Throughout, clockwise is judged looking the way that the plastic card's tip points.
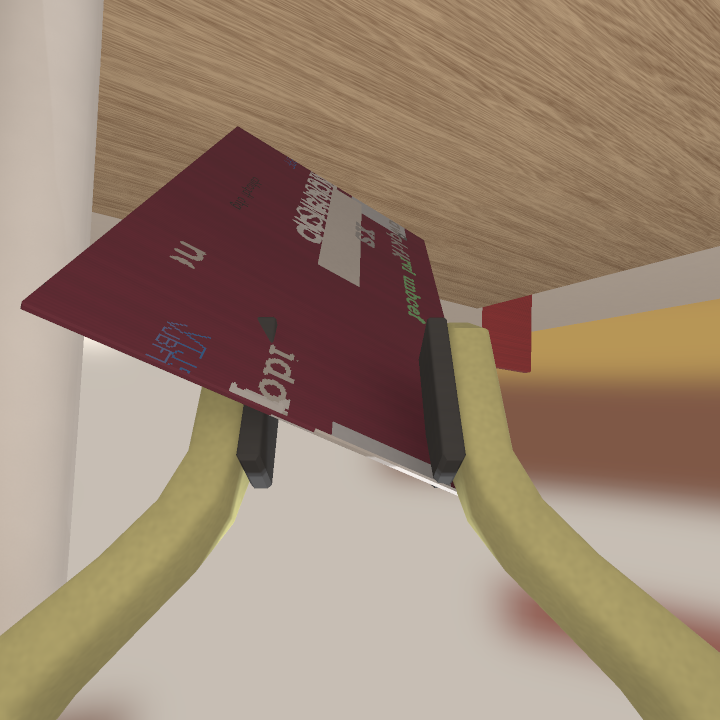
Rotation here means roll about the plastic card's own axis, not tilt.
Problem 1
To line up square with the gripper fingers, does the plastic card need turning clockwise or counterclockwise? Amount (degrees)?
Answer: counterclockwise, 30.4°
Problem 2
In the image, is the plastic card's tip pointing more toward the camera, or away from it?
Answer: away
